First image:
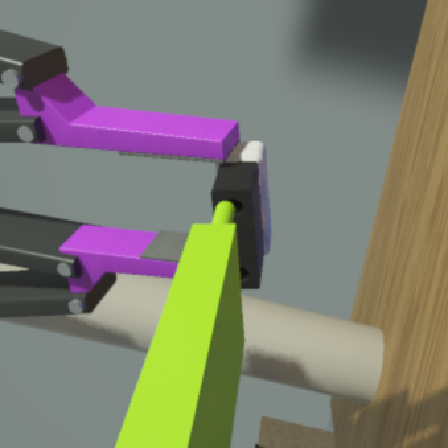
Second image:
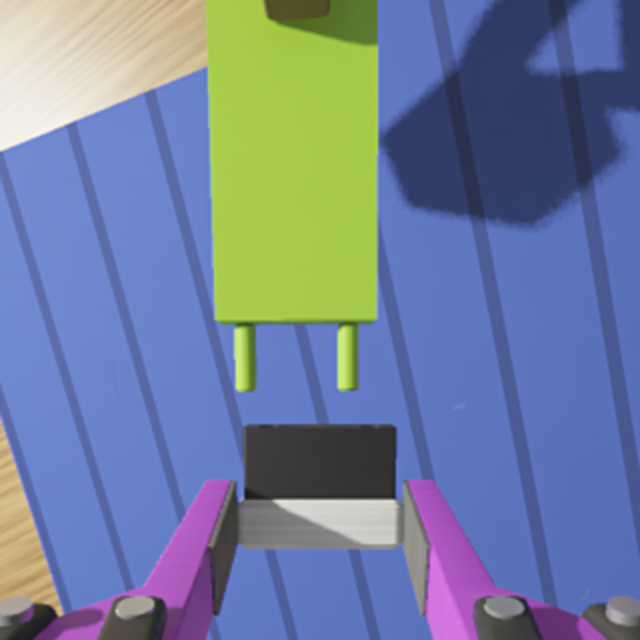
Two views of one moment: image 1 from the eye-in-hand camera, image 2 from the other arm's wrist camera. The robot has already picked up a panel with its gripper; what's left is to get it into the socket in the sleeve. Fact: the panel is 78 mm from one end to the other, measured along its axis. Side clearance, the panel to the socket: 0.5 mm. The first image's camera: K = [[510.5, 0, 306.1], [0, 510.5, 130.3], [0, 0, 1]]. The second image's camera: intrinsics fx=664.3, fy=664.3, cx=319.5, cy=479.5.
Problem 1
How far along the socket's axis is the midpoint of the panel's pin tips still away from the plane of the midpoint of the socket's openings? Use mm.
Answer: 6.8 mm

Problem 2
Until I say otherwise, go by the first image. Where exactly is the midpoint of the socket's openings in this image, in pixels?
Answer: [236, 242]

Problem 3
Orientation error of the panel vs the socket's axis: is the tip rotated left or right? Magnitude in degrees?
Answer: 0°

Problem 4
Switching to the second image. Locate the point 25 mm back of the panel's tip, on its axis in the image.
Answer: [296, 261]

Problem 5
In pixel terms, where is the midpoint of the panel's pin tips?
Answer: [297, 391]

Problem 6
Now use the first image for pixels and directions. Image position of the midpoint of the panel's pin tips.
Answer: [229, 245]

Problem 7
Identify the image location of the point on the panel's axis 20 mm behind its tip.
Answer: [215, 308]

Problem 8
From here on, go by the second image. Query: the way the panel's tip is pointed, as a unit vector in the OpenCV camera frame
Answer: [0.01, 0.99, 0.14]

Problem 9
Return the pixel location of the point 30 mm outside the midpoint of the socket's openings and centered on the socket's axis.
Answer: [320, 271]

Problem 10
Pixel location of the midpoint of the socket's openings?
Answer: [320, 425]

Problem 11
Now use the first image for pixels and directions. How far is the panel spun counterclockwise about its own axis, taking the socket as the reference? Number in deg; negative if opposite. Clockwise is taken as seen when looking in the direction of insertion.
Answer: -1

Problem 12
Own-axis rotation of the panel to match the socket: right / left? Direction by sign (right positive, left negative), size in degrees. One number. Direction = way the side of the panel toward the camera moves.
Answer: -1

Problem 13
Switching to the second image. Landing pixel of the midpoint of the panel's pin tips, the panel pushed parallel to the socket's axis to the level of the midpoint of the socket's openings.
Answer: [297, 426]

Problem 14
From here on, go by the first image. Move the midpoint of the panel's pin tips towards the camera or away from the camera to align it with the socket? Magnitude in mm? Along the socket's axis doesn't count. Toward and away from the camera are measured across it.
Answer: 4.2 mm away

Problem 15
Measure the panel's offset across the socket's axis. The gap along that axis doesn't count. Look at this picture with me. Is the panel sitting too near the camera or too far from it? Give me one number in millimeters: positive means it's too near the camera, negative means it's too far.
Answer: +4.2 mm

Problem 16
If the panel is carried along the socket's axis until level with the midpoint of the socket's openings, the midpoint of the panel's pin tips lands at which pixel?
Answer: [233, 227]
